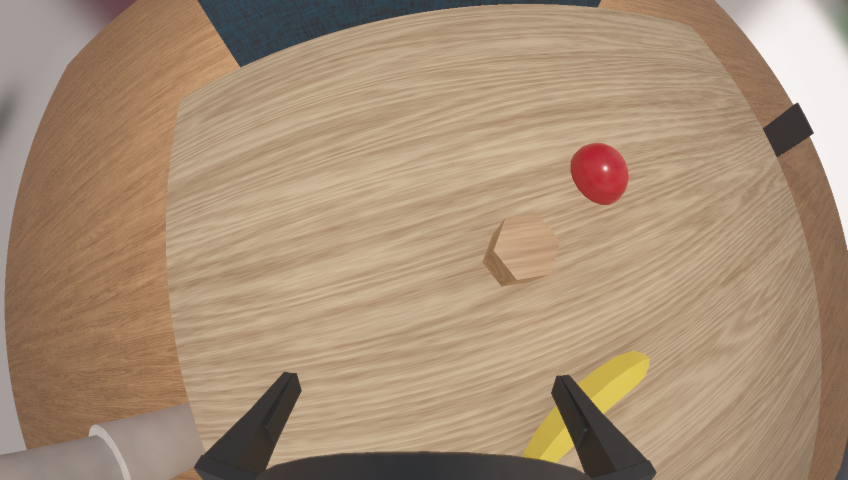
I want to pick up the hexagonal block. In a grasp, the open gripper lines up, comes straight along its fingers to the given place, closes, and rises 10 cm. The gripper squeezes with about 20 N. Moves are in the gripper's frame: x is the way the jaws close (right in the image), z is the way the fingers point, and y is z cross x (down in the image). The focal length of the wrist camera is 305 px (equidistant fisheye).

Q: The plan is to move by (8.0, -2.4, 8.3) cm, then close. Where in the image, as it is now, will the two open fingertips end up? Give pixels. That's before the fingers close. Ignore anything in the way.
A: (481, 256) and (621, 255)

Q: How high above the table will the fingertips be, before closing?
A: 2.7 cm

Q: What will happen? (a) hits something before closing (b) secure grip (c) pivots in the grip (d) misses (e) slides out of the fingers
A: b

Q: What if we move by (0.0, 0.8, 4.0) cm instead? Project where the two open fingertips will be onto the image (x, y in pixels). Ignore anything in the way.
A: (330, 342) and (523, 344)

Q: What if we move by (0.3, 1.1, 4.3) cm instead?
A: (337, 344) and (526, 345)
